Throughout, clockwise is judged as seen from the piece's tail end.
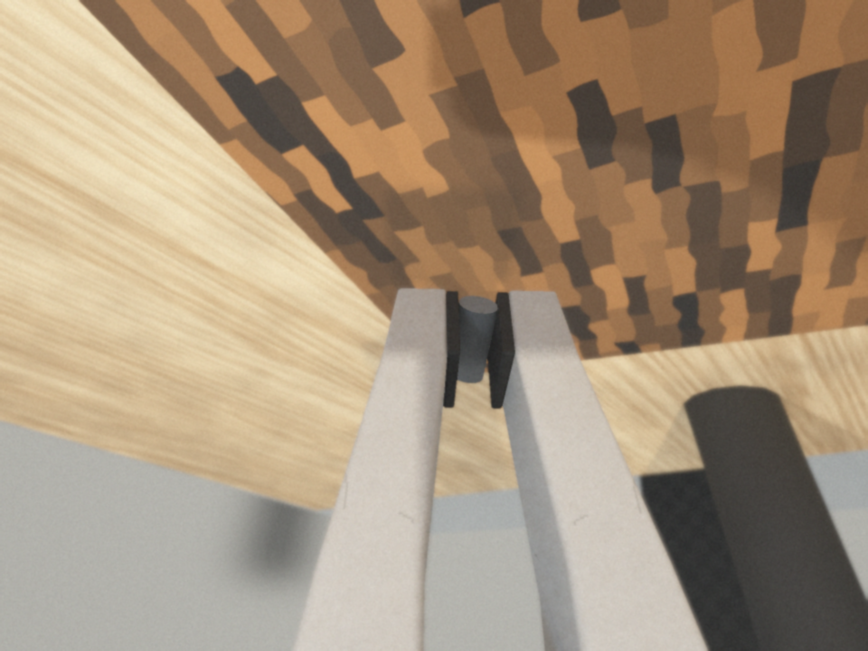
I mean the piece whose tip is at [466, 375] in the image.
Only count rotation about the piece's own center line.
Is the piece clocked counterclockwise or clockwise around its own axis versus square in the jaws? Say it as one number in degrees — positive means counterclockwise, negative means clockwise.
-12
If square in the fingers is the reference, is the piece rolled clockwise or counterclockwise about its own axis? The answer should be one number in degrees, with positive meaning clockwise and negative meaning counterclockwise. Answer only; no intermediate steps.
12
